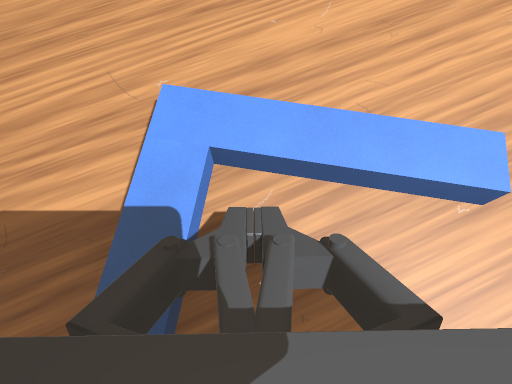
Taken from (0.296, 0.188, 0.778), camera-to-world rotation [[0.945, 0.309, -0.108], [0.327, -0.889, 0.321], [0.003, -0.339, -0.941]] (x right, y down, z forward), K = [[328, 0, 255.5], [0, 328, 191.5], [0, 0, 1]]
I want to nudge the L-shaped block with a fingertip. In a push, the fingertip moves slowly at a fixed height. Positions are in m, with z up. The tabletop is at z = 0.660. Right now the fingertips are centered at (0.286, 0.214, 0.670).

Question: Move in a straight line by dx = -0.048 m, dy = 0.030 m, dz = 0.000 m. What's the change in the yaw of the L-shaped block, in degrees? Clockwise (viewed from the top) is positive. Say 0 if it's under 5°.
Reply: 23

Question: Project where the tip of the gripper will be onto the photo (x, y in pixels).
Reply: (163, 109)

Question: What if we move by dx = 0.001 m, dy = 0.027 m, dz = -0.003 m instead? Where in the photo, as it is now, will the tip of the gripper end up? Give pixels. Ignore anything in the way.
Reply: (280, 158)
